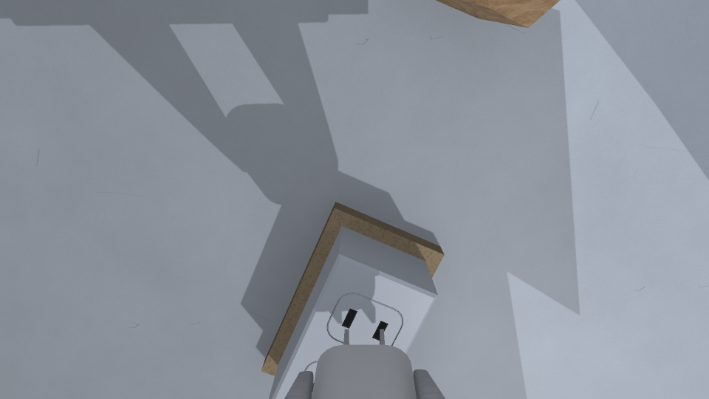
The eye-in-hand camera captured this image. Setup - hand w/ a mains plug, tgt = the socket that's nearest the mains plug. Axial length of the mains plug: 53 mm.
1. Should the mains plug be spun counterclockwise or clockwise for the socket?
Clockwise

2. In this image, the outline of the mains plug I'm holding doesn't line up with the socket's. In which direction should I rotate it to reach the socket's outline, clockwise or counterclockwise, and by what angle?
Clockwise, 25°.

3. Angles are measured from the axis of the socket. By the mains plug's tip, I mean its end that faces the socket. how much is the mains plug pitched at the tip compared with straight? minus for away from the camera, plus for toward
+2°

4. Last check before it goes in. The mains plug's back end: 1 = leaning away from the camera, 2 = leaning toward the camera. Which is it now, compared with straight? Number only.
1

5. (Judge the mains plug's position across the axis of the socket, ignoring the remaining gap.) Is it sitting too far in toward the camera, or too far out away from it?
Too far out away from it

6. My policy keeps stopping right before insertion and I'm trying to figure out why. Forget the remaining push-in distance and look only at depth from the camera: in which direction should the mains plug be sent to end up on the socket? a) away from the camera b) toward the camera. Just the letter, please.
b

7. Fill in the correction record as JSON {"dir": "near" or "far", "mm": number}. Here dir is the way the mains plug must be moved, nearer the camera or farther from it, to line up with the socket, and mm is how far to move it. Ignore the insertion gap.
{"dir": "near", "mm": 0.8}
